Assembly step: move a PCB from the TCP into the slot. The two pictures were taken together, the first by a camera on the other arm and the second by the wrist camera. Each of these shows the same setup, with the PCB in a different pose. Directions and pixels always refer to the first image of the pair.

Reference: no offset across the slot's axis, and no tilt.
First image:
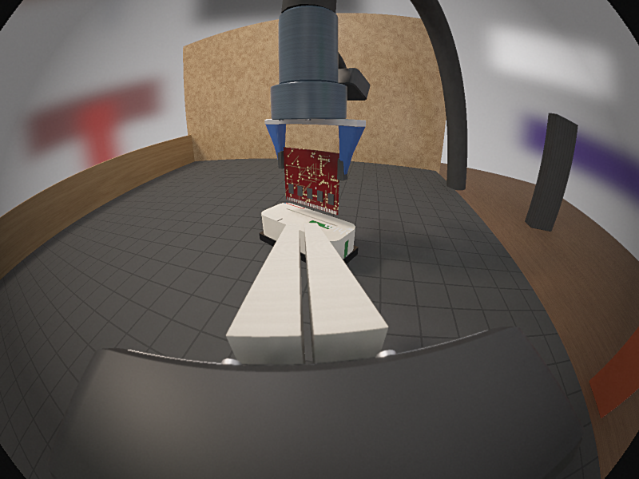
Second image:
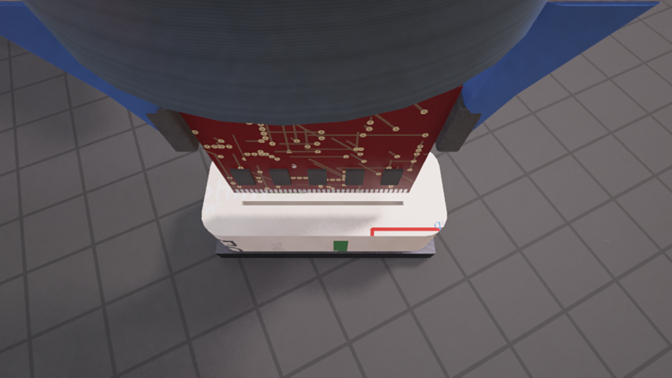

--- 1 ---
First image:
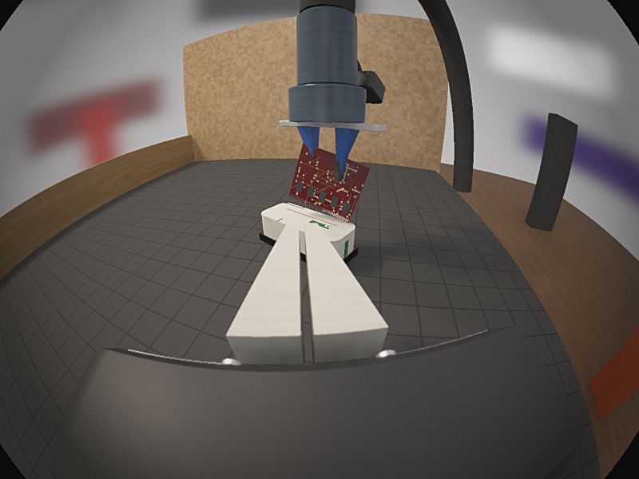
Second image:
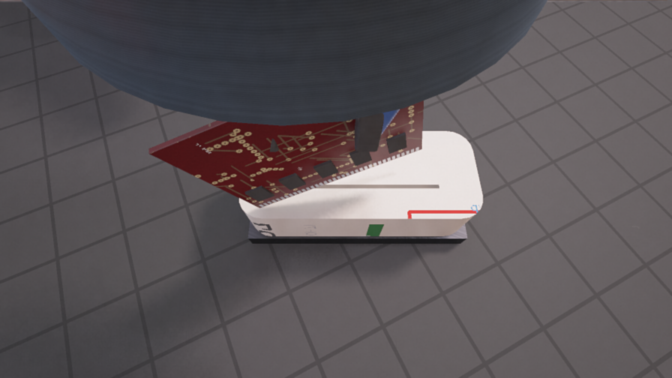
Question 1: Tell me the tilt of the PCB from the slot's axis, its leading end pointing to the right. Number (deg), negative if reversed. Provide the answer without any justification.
-16
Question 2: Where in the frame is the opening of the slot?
(310, 216)

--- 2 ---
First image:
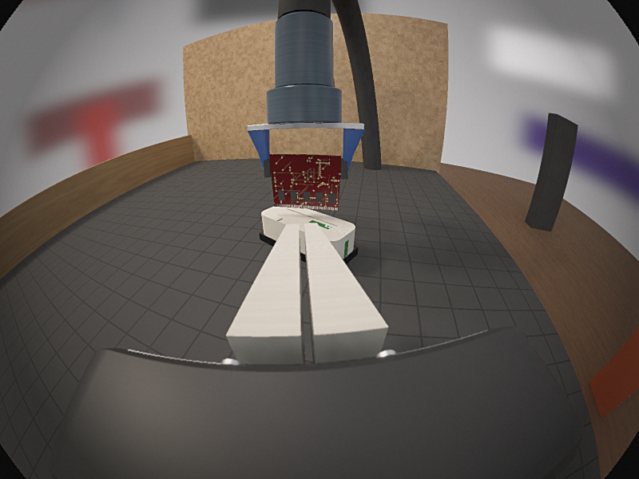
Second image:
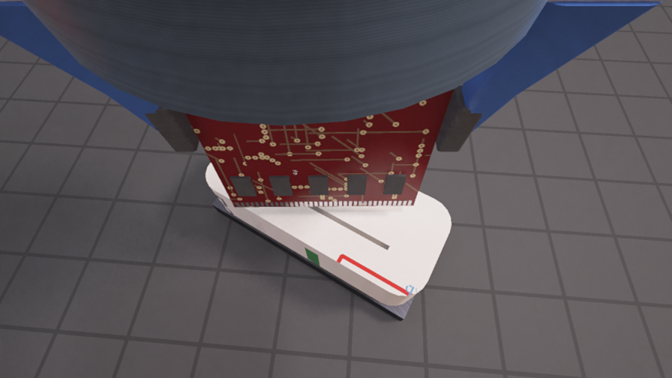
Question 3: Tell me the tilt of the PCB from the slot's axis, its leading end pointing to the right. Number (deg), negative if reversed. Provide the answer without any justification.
0
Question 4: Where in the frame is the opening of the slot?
(310, 216)

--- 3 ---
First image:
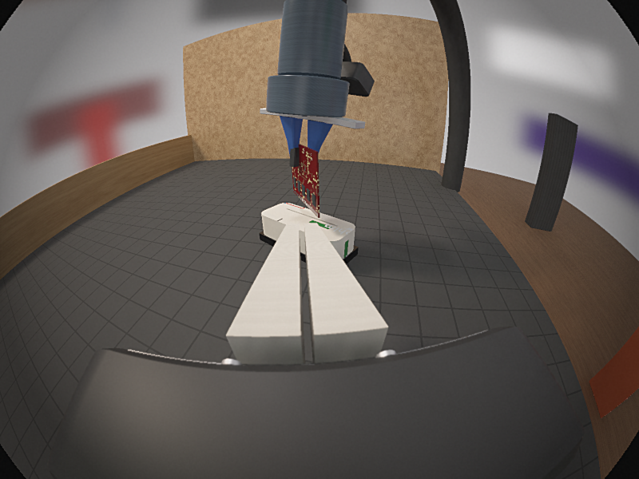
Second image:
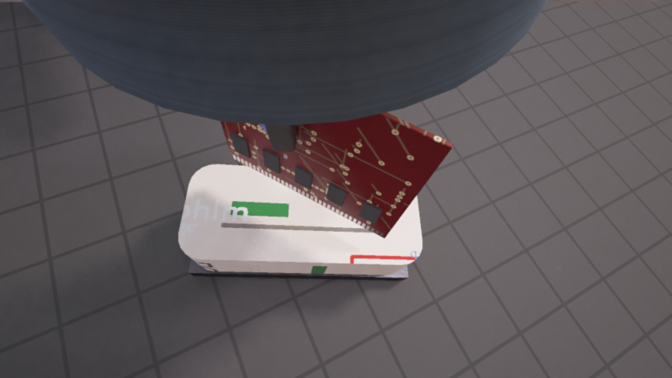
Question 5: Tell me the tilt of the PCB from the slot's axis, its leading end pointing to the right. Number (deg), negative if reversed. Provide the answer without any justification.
2
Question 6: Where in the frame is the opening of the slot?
(310, 216)

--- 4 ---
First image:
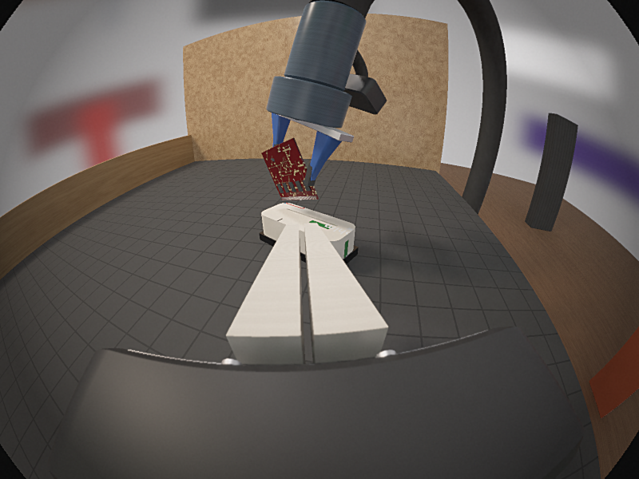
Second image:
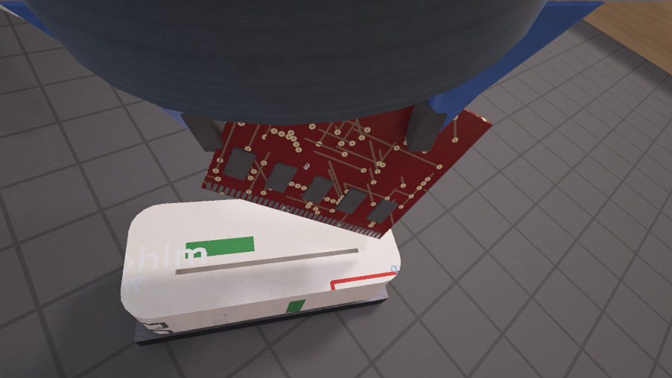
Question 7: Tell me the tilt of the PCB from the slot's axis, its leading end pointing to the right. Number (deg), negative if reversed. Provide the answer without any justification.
20
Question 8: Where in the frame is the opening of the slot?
(310, 216)
